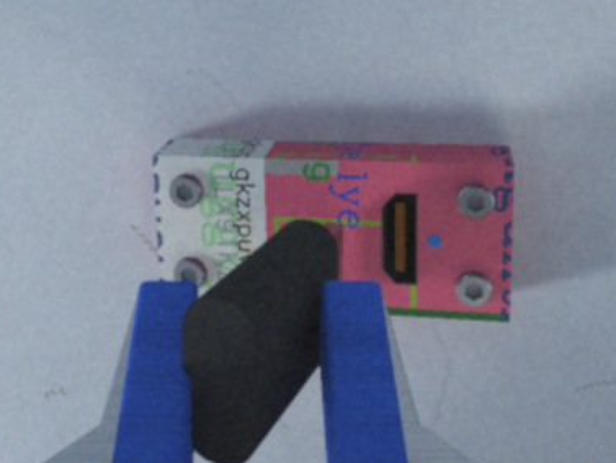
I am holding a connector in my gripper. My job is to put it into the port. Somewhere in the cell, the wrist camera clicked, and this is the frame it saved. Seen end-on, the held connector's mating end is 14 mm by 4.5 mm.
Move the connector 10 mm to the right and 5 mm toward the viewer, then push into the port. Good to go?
No. Tilt the connector's back end 12 deg to the right, pivoting on its tip. Then make that move, and slide it straight in.
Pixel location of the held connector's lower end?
(328, 264)
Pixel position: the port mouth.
(399, 239)
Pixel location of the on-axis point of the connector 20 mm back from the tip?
(278, 318)
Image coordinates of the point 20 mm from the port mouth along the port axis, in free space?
(392, 294)
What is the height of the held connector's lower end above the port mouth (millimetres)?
4
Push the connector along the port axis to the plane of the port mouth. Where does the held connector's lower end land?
(332, 254)
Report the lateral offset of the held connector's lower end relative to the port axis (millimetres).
11
